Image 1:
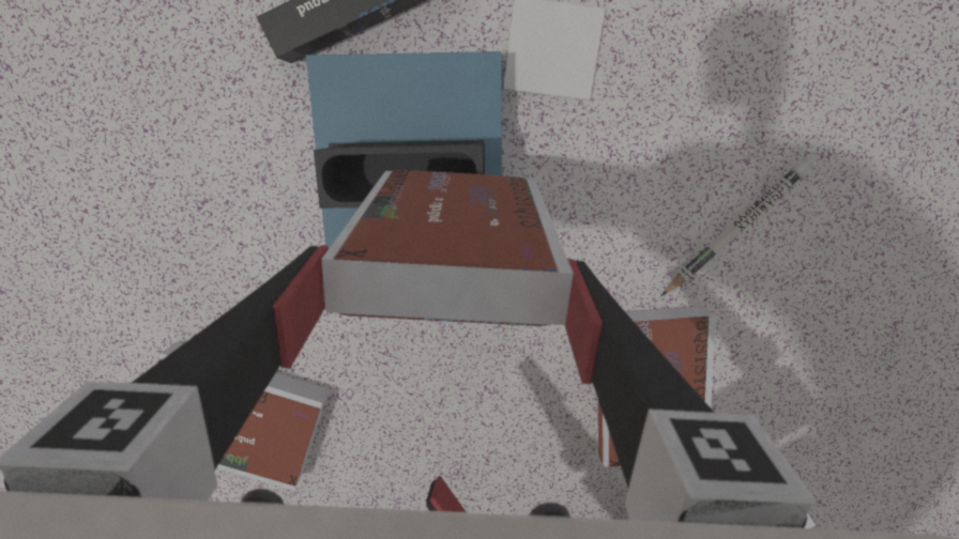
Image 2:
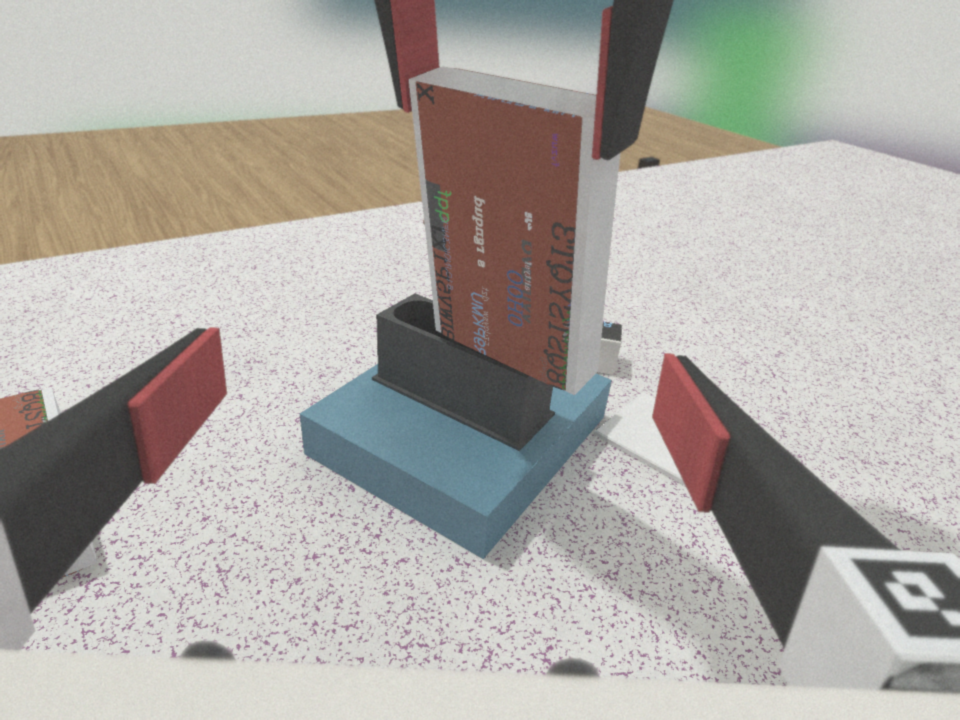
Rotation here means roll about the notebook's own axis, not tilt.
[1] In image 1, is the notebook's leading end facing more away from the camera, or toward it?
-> Away
